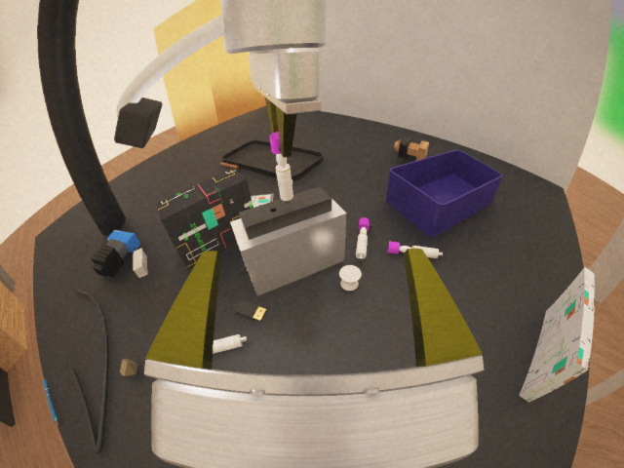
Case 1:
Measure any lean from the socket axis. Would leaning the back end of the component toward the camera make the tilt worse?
Yes
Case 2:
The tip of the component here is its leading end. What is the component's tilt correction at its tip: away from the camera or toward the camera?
The tip needs 6.0° toward the camera.
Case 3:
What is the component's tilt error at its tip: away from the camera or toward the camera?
The tip is off by 6.0° away from the camera.
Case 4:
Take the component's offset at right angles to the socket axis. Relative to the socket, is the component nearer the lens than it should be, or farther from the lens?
Farther
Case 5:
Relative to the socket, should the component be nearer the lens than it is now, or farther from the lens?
Nearer
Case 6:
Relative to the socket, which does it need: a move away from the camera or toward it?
toward
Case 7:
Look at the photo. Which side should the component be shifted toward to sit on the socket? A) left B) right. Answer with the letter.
A
